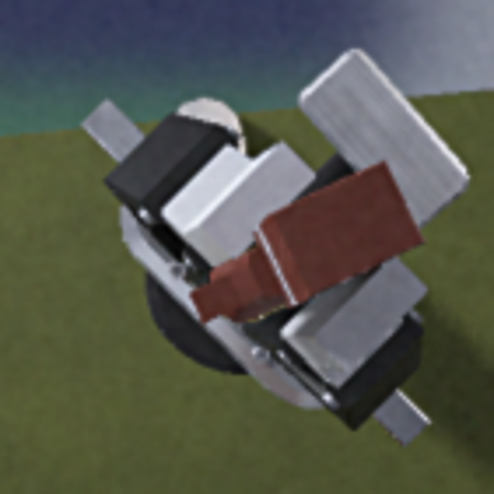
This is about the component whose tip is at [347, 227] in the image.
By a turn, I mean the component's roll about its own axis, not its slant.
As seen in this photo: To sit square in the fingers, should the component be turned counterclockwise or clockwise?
Counterclockwise
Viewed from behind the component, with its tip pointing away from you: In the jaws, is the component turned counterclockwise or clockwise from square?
Counterclockwise
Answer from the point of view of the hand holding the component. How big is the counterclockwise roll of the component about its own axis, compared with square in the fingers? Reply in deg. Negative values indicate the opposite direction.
20
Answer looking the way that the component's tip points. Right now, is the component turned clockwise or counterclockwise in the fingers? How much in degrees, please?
Counterclockwise, 20°
